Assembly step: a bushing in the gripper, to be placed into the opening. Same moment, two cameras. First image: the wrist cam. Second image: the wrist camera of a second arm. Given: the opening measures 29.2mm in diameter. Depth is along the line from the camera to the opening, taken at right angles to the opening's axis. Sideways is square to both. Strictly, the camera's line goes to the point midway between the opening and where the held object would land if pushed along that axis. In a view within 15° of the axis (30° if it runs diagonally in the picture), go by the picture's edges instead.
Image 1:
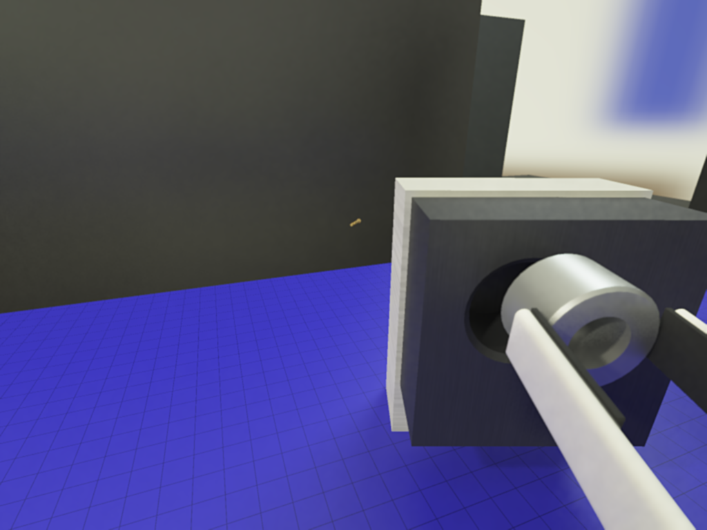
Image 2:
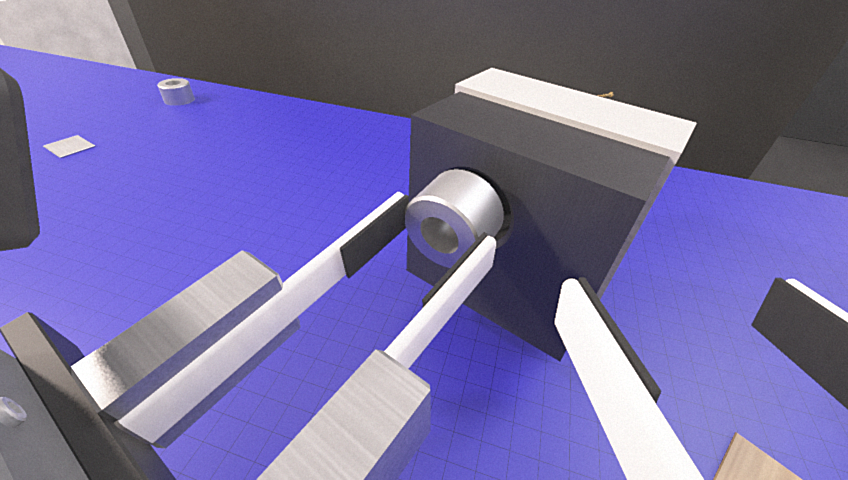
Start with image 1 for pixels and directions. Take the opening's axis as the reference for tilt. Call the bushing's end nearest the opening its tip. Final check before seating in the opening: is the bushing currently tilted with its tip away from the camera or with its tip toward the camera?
It is tilted with its tip 6° toward the camera.
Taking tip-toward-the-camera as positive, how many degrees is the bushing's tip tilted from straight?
6 degrees
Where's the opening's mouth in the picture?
(523, 313)
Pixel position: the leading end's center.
(553, 303)
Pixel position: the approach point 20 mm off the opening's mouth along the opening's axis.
(562, 356)
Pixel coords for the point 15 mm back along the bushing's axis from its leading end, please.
(593, 339)
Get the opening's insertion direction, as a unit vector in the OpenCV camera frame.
[0.00, -0.37, 0.93]
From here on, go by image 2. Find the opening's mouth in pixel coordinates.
(470, 210)
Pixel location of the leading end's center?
(465, 206)
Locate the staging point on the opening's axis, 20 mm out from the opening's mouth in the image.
(438, 238)
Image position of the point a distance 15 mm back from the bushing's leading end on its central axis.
(441, 232)
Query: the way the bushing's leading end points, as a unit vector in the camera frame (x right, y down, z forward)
[0.54, -0.58, 0.61]
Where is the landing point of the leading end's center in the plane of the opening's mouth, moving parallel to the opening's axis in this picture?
(479, 194)
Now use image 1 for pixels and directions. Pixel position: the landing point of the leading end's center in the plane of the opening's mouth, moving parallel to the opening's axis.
(537, 288)
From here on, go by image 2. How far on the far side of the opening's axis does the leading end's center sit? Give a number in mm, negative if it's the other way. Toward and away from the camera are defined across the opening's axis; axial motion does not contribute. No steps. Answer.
-7.7
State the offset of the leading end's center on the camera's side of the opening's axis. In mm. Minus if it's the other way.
7.7
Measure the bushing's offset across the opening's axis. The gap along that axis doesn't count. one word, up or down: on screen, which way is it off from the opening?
up
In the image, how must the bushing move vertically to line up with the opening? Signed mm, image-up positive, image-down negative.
-2.2 mm
